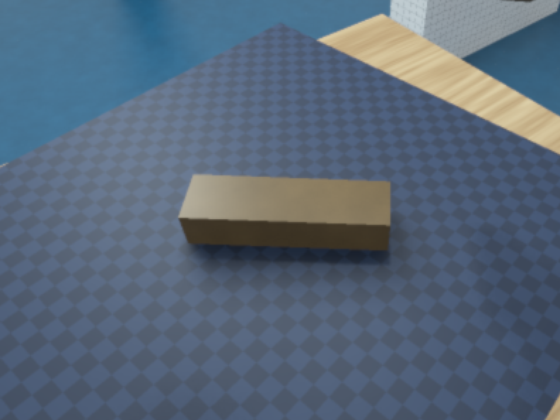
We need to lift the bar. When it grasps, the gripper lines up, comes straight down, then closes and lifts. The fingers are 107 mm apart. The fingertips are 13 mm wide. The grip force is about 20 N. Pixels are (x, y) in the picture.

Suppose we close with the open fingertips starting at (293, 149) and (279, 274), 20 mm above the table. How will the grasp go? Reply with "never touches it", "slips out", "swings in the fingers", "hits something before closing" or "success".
success
